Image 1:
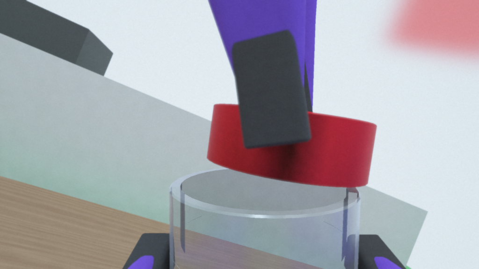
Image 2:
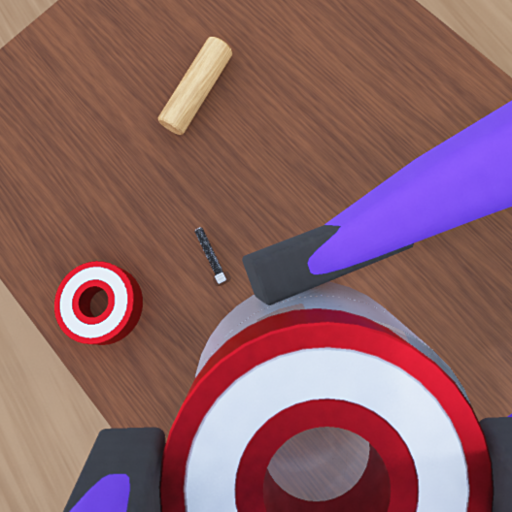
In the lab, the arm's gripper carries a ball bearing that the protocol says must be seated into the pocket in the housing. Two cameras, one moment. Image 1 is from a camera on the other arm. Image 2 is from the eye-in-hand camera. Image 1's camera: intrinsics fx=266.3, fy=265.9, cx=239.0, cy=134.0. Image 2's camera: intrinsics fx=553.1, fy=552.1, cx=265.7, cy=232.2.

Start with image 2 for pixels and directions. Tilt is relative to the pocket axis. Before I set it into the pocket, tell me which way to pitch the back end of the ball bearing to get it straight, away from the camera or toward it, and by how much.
Away from the camera by 7°
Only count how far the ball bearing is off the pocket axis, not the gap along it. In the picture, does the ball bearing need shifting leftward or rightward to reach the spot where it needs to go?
It needs shifting rightward.
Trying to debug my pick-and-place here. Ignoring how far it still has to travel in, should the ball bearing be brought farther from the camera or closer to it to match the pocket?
Farther
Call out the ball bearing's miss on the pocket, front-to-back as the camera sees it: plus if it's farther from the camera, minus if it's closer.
-6 mm
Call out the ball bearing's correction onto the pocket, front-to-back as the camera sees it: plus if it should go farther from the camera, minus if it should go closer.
+6 mm
